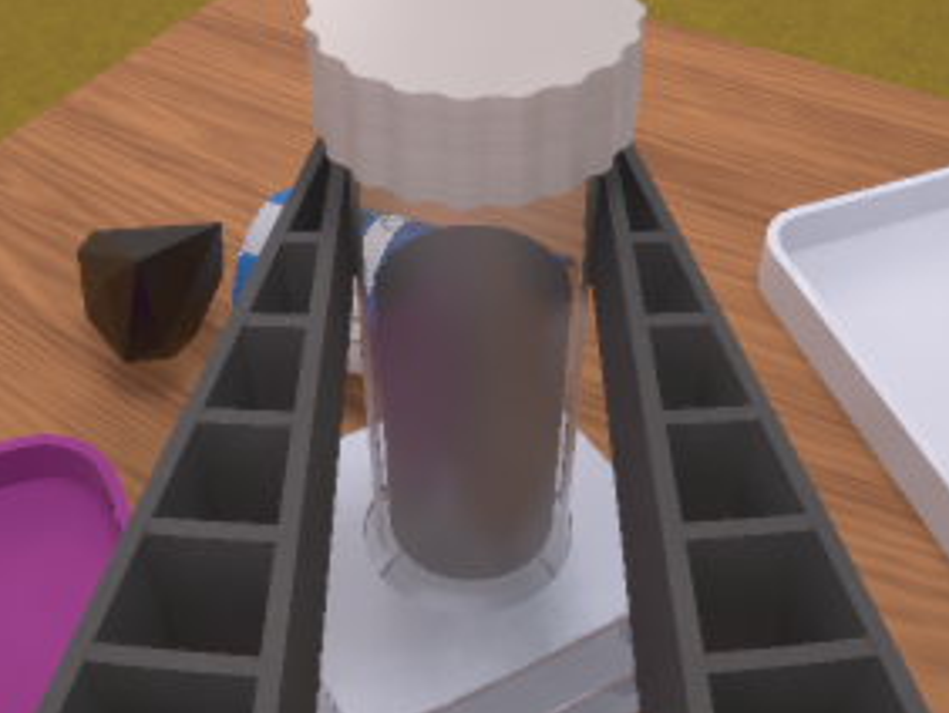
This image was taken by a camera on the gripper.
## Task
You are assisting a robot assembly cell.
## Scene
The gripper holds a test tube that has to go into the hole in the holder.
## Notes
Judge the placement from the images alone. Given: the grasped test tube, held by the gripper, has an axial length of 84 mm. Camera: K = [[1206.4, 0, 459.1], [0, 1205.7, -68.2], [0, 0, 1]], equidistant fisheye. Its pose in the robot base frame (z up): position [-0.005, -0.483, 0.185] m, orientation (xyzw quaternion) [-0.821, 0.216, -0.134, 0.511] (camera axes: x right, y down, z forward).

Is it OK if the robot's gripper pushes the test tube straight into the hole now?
Yes. It's lined up and straight, so guide it straight in.

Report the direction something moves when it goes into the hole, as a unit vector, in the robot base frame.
[0.00, 0.00, -1.00]

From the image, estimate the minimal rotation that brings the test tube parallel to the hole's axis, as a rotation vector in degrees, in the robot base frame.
[0, 0, 0]

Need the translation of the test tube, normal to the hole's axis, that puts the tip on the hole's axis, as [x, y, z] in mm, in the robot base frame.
[-0.2, 0.5, 0.0]
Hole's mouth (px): [468, 528]
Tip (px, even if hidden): [471, 522]
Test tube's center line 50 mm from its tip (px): [473, 265]
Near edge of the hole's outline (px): [467, 614]
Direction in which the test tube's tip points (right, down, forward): [0.00, 0.90, 0.44]
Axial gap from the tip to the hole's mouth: 2.0 mm
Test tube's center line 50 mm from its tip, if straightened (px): [474, 266]
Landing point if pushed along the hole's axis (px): [471, 530]
